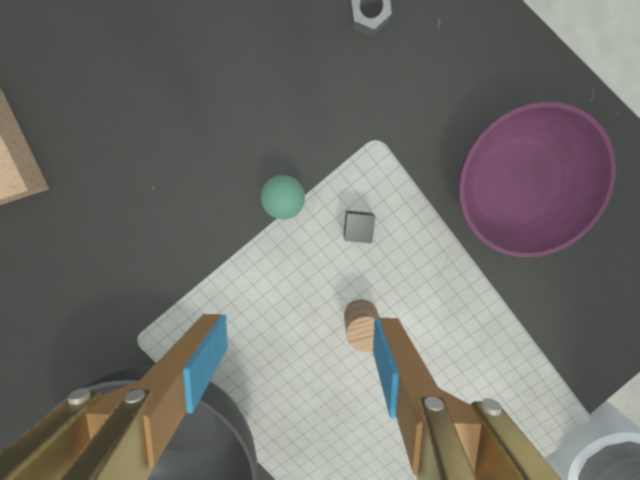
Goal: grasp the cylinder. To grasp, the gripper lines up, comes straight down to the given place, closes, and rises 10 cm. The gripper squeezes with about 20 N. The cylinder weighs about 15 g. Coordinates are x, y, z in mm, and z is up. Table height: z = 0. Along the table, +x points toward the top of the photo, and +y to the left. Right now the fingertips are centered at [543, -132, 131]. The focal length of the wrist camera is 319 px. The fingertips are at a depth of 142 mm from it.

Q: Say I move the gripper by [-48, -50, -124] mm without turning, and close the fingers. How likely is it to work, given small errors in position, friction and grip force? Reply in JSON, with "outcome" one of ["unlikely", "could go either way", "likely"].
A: {"outcome": "likely"}

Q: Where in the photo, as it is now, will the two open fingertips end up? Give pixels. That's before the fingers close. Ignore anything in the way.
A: [332, 311] and [408, 313]

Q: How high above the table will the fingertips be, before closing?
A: 7 mm

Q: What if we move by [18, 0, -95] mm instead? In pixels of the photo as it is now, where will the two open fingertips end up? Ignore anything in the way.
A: [265, 243] and [354, 245]

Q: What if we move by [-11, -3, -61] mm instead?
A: [262, 300] and [363, 302]

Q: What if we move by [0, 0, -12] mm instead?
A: [234, 319] and [369, 322]

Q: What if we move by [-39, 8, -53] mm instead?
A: [243, 345] and [345, 348]

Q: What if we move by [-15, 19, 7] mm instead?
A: [180, 369] and [329, 373]

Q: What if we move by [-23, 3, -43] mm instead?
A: [246, 330] and [355, 333]

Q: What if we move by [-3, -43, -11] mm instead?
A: [322, 326] and [459, 329]

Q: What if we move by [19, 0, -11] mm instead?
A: [232, 281] and [371, 284]
